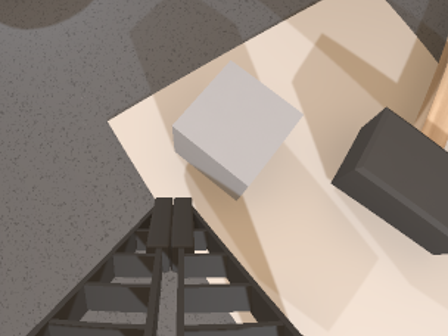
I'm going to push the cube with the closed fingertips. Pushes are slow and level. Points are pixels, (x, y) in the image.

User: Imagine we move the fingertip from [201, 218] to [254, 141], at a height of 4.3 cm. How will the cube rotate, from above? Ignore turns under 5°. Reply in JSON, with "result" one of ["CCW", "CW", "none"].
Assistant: {"result": "CCW"}
